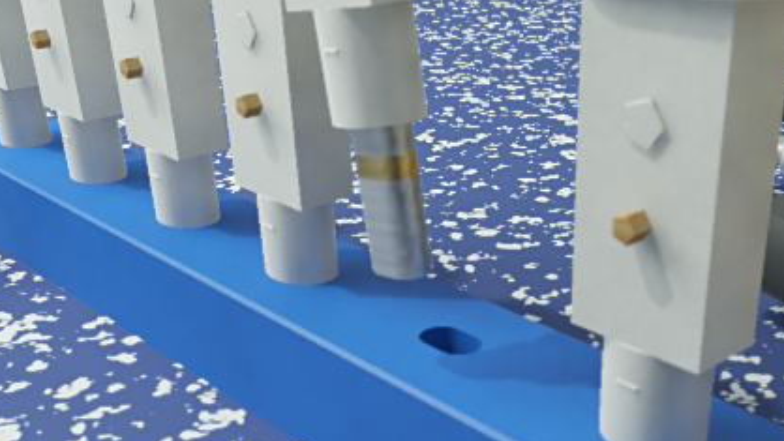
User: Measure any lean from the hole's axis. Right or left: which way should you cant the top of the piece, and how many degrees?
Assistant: Right, 6 degrees
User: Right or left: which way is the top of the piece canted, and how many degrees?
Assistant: Left, 6 degrees
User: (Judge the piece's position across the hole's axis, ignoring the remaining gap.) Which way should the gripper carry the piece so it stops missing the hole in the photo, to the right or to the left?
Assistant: It should carry it to the right.
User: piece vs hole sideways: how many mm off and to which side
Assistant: 5.1 mm, left
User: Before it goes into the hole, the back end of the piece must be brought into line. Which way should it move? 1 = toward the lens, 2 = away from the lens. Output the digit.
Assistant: 1
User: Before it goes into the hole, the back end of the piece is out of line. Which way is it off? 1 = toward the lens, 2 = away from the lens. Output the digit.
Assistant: 2
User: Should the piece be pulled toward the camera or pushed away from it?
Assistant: pushed
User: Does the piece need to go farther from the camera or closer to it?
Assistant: Farther from the camera, by 5.4 mm.
